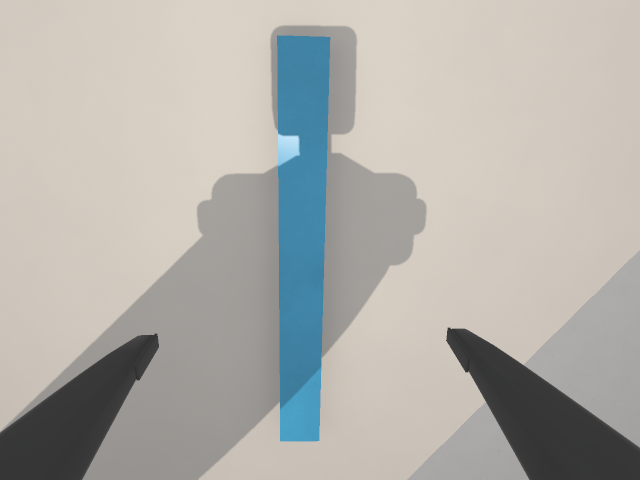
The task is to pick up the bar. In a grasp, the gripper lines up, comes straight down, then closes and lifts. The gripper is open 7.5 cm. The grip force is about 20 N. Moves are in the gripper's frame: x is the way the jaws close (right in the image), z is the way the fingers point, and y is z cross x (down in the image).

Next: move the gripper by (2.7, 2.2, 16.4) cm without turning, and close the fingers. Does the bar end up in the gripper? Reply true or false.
false

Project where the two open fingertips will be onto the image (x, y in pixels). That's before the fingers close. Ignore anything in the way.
(287, 234) and (402, 232)

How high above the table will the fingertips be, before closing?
0.8 cm

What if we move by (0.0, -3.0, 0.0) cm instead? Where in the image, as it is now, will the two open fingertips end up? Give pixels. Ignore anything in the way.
(143, 228) and (457, 225)

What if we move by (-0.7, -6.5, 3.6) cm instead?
(148, 78) and (404, 79)
